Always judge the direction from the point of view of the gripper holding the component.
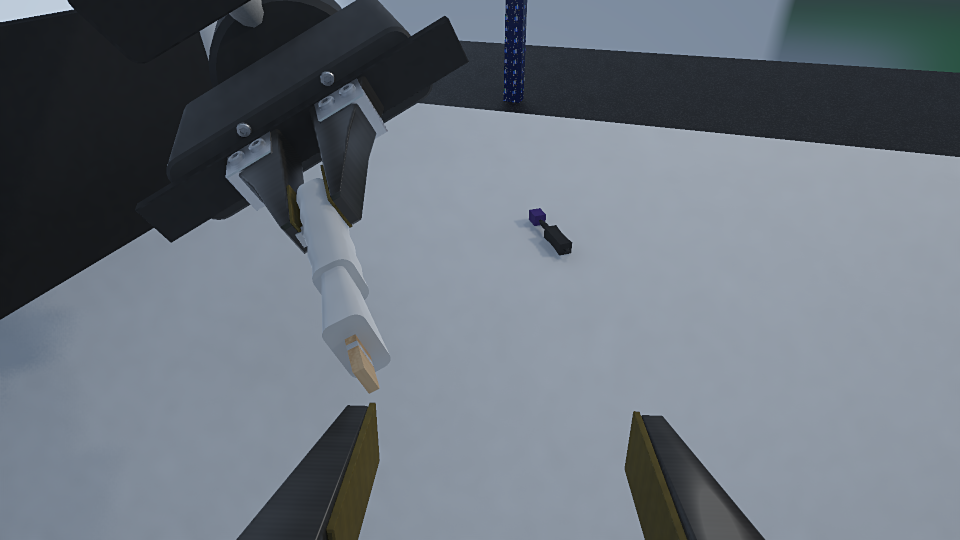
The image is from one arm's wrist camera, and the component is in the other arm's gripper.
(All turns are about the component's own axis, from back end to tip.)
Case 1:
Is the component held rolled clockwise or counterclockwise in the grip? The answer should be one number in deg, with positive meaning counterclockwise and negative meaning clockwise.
6.8
